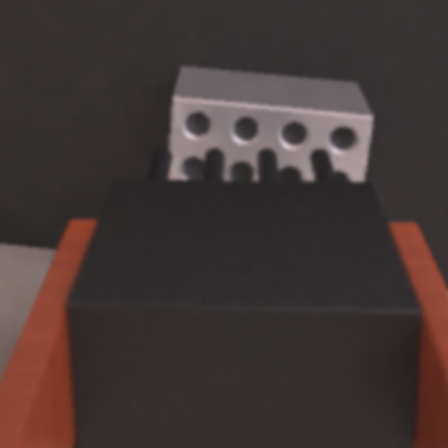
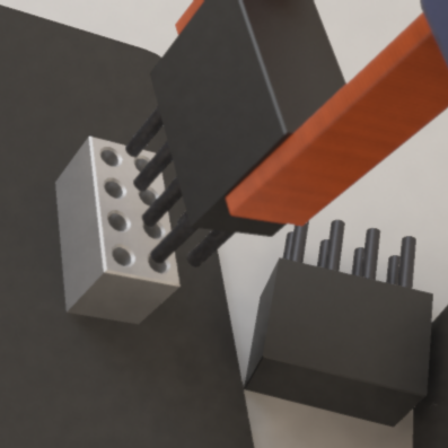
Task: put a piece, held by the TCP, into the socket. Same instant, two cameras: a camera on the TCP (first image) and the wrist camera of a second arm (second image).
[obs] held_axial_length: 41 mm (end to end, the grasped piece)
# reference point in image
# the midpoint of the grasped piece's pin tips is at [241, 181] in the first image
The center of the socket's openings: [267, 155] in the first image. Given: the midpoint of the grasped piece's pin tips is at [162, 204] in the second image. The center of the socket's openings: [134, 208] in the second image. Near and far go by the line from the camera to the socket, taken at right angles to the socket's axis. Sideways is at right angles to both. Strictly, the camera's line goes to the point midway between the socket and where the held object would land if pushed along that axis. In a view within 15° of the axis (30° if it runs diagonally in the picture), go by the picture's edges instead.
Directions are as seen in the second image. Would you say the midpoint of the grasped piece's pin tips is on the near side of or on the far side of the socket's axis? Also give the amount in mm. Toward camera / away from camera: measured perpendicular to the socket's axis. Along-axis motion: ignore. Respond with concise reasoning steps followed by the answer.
The second image: leading end at [162, 204], socket at [134, 208]
The first image: leading end at [241, 181], socket at [267, 155]
Let g be the gap along the axis, d the offset away from the second image's camera, and s the offset to the right in the second image
s ≈ 3.5 mm
In the second image it looks 4.1 mm out along the axis: 0.73 g + 0.68 d - 0.01 s = 4.1
In the first image it looks -4.4 mm across the axis (right is positive): 0.64 d - 0.77 s = -4.4
Solving: g = 8.1 mm, d = -2.7 mm
Answer: near side, 2.7 mm
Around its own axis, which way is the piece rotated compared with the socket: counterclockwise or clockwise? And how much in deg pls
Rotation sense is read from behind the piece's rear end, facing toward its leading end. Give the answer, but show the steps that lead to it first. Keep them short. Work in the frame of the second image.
Across its leading end, its midline runs from [148, 148] to [177, 263]
Matched to the socket, that would run from [153, 150] to [171, 262]
So it's rolled about 6° counterclockwise
Answer: counterclockwise, 6°
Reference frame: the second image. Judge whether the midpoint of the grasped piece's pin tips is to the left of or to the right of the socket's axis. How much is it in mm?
right, 3.5 mm
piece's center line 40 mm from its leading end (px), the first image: [241, 379]
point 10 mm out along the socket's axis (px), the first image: [270, 184]
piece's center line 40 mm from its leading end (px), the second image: [296, 59]
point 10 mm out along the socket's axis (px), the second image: [160, 179]
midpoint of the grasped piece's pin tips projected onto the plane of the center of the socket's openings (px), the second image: [141, 227]
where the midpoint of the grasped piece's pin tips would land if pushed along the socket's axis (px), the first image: [240, 157]
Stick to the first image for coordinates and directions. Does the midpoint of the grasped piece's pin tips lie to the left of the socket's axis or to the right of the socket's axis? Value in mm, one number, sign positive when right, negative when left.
-4.4
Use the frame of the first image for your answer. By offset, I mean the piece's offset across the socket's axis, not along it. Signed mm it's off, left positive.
4.4 mm
